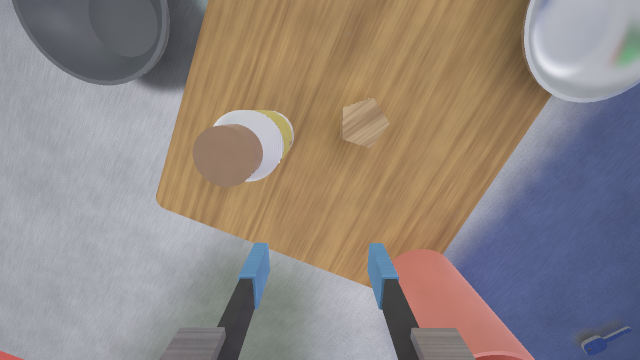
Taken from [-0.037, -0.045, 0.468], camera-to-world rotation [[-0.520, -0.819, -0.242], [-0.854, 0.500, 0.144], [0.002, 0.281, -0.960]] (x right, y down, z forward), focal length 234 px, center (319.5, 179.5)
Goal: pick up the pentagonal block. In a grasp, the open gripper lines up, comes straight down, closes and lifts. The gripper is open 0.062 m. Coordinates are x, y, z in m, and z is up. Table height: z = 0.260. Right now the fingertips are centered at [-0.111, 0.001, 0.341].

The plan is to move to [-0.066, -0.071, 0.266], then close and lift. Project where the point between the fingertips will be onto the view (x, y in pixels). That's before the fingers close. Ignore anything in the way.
[363, 125]

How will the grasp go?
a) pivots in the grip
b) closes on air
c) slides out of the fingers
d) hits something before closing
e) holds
e

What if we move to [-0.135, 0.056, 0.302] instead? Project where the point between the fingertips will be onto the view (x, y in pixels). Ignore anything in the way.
[278, 279]

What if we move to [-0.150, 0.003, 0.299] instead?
[341, 262]

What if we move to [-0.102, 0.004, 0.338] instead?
[306, 246]

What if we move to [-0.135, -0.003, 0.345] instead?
[344, 285]
